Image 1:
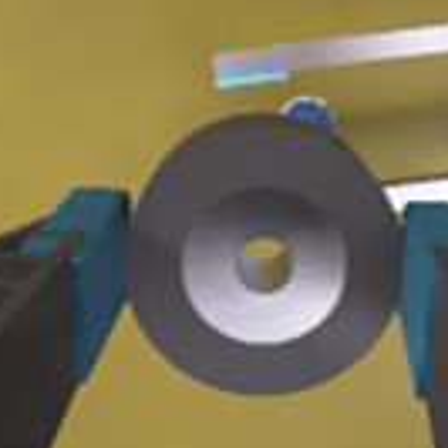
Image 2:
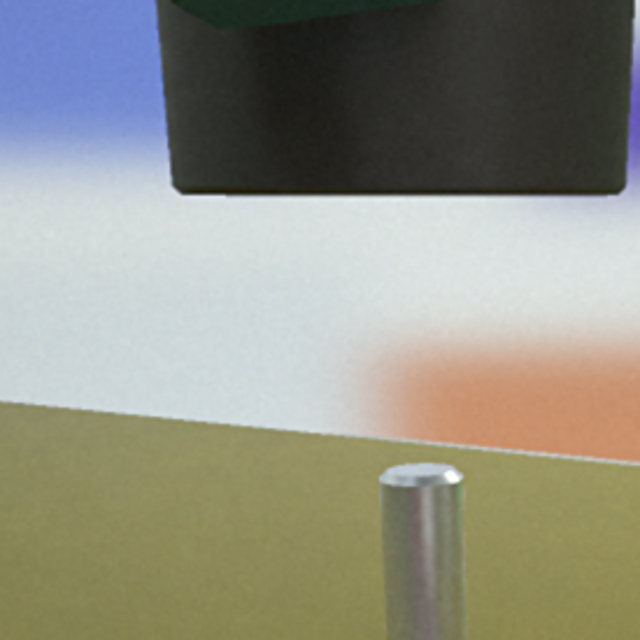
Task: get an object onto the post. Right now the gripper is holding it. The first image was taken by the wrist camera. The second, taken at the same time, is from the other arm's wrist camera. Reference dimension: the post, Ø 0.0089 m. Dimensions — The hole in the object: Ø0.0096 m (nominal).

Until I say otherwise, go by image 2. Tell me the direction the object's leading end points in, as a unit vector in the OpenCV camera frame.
[0.00, 0.94, 0.34]
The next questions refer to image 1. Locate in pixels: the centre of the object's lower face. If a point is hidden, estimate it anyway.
(261, 235)
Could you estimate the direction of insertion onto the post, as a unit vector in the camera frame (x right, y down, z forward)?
[0.07, -0.17, 0.98]
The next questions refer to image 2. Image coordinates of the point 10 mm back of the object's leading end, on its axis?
(399, 91)
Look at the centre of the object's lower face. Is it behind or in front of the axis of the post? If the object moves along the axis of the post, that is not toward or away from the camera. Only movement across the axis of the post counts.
Behind
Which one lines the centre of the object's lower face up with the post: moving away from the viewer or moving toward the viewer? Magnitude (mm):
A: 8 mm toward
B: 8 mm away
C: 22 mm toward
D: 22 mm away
A
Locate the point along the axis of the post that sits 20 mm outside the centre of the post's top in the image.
(413, 271)
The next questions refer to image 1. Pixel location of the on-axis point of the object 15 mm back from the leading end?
(263, 256)
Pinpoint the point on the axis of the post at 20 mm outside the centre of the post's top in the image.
(304, 212)
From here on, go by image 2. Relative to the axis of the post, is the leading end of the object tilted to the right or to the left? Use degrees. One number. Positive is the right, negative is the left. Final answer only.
-1
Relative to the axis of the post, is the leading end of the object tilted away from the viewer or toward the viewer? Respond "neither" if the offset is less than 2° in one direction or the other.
Away
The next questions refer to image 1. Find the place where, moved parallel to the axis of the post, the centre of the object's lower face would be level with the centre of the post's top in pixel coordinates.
(268, 200)
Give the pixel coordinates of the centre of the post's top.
(305, 189)
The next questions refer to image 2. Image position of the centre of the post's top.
(420, 469)
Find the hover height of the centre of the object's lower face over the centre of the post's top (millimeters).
28
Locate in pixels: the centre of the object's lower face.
(401, 194)
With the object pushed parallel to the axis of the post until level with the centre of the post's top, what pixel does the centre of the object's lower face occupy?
(411, 456)
